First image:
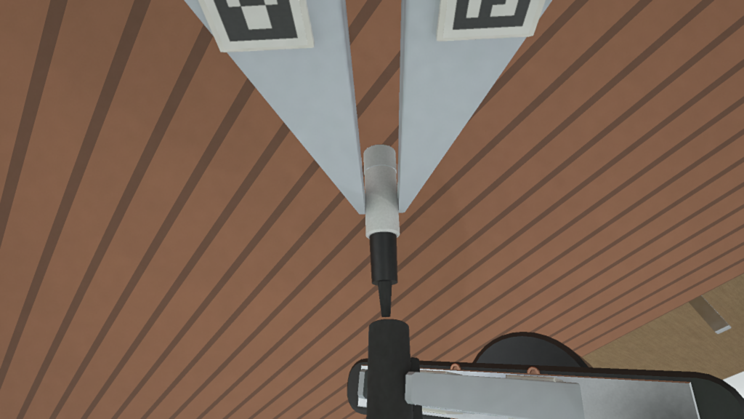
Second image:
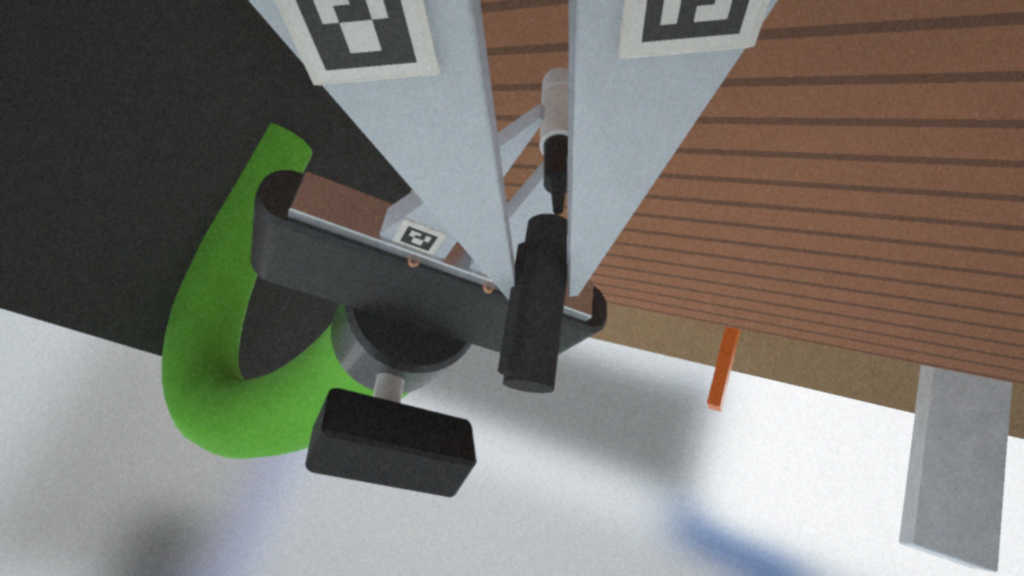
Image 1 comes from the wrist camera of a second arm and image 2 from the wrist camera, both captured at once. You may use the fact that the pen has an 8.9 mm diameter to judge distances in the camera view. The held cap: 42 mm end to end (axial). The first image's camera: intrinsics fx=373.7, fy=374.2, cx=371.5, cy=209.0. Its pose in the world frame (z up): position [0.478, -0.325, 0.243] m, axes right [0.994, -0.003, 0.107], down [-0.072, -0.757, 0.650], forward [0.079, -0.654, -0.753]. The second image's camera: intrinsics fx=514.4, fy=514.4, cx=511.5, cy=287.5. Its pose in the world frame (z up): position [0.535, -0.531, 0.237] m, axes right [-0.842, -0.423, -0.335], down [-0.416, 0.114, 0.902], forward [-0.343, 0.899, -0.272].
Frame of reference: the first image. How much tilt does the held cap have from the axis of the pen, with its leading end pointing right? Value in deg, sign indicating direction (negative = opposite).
1.9
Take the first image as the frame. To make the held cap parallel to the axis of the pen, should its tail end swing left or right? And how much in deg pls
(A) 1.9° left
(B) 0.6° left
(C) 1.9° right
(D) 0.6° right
C
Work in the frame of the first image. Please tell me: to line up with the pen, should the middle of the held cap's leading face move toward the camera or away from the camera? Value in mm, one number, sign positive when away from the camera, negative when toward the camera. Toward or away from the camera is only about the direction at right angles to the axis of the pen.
2.6
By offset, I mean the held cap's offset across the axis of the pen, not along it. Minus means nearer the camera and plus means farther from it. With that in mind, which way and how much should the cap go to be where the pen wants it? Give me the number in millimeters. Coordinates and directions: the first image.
+2.6 mm
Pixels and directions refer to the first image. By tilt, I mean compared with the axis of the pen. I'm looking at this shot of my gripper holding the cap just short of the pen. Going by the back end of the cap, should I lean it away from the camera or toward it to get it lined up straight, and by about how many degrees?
Away from the camera, 14.6°
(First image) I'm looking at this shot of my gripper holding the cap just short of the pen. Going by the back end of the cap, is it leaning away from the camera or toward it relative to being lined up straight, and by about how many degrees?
Toward the camera, 14.6°
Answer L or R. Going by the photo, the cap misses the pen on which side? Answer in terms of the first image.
R
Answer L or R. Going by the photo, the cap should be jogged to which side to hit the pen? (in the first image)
L
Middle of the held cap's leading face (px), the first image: (388, 326)
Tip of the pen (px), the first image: (386, 316)
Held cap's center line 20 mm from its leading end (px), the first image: (389, 403)
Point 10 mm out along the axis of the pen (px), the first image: (387, 352)
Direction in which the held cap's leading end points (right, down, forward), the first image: [0.02, -0.78, 0.63]
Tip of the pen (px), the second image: (558, 210)
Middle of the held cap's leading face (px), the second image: (550, 225)
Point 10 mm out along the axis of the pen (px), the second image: (557, 240)
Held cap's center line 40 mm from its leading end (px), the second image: (529, 380)
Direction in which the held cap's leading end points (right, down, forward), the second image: [0.15, -0.91, 0.38]
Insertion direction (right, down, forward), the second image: [0.07, -0.80, 0.60]
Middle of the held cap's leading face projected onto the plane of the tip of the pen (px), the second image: (550, 216)
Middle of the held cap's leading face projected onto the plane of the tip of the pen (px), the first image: (388, 315)
